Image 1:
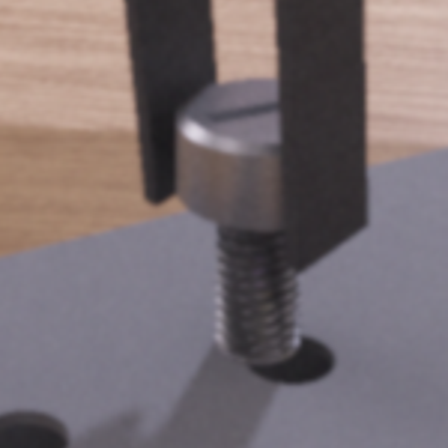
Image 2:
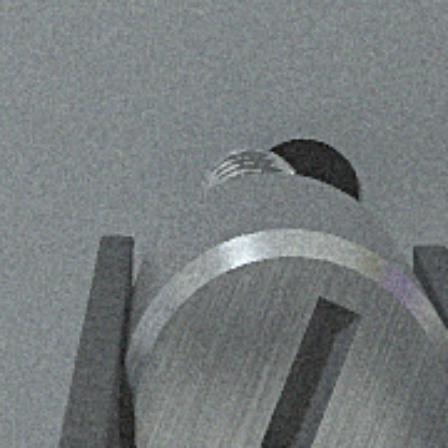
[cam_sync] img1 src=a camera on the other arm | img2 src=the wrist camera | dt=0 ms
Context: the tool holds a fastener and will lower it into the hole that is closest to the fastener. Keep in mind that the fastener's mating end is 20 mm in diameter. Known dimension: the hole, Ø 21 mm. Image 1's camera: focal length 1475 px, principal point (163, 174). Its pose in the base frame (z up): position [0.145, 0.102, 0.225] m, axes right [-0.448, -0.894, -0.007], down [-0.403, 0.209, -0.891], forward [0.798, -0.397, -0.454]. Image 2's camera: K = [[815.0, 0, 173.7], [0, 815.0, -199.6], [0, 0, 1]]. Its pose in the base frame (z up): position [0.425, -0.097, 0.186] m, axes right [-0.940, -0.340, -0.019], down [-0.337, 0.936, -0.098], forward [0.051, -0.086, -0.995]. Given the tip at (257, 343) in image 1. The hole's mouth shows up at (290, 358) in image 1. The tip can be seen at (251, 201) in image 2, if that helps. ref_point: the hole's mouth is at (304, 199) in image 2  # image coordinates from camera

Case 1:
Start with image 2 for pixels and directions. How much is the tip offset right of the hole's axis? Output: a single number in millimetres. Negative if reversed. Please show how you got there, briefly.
Tip at (251, 201), hole at (304, 199)
Gap along the axis ≈ 0.2 mm
Pushed straight in, it lands at (251, 201)
Its miss has a component of 51.4 px left
Scale that way ≈ 5.56 px/mm
Offset = 51.4 / 5.56 = 9.2 mm
=> -9.2
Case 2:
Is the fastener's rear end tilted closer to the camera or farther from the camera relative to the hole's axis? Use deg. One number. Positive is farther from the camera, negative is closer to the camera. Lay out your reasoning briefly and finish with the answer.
Tip at (251, 201)
50 mm back along its center line: (283, 366)
If it were straight, that would be at (283, 366)
The difference has a component of 0.0 px farther from the camera
At about 8.97 px/mm, that's 0.0 / 8.97 = 0.0 mm
Its rear end leans asin(0.0 / 50) = 0° that way
=> 0
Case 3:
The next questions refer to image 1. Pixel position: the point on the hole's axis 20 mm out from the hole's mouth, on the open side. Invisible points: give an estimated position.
(293, 284)
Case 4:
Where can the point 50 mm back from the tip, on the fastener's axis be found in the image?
(262, 151)
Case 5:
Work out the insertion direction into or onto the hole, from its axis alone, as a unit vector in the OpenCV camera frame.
[0.01, 0.89, 0.45]
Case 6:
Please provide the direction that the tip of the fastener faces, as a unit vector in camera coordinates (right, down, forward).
[0.01, 0.89, 0.45]
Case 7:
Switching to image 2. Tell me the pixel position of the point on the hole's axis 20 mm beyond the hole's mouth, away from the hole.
(322, 249)
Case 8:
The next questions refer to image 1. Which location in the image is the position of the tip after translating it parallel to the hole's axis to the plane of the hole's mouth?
(257, 344)
